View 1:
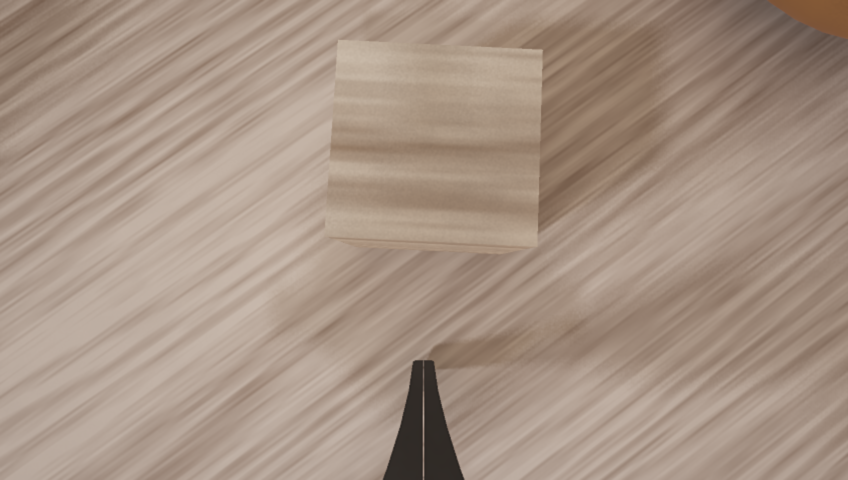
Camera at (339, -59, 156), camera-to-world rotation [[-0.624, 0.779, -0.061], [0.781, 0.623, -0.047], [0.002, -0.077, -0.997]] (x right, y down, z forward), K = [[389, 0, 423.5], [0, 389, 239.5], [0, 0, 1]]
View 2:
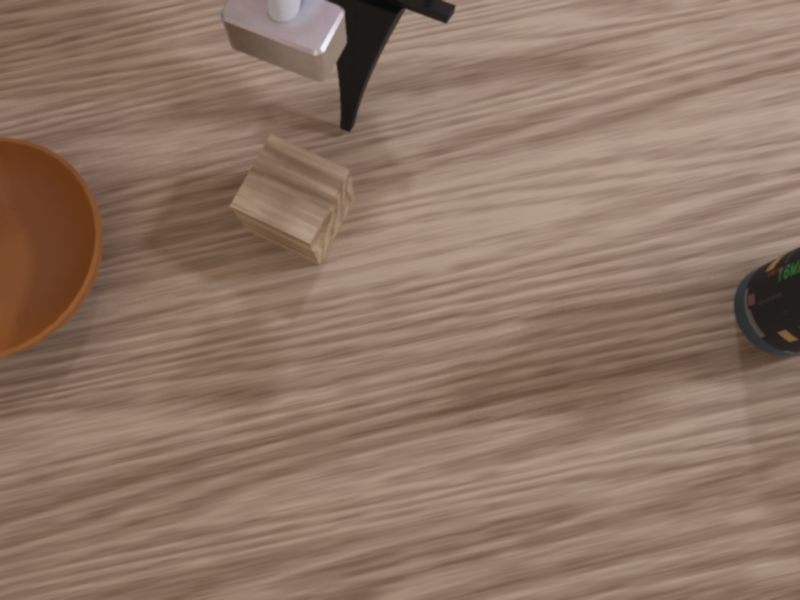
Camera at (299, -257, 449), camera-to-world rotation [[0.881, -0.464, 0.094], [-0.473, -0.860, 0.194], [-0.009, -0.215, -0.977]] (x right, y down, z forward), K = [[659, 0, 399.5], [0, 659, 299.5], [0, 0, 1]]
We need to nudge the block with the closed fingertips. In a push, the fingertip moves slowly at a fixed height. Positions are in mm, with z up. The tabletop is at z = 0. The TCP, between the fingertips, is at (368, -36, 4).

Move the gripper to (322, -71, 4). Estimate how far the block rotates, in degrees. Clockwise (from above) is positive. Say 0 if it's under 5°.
0
